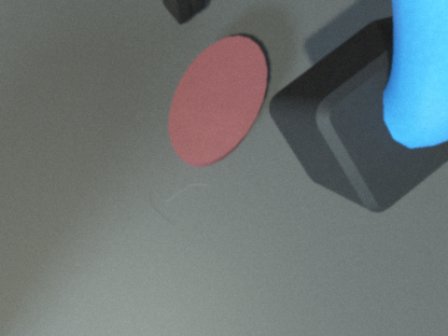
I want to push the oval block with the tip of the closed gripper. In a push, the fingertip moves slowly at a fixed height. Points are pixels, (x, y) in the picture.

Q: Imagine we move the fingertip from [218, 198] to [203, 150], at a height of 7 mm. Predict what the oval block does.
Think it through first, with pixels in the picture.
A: In the picture, it goes mostly up.
The center of mass is at [218, 102].
The push's line passes left of the center of mass.
Pushing up, left of the center of mass, turns it clockwise.
Answer: It slides, and turns clockwise by about 10° (seen from above).
